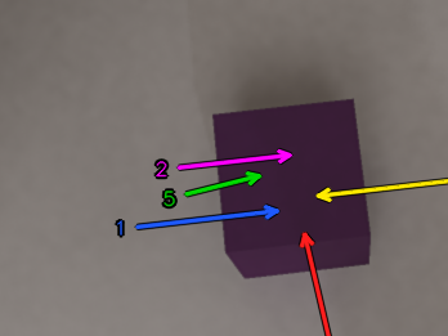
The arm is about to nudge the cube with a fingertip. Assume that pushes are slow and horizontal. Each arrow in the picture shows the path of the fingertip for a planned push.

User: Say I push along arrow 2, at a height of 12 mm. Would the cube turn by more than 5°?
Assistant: Yes
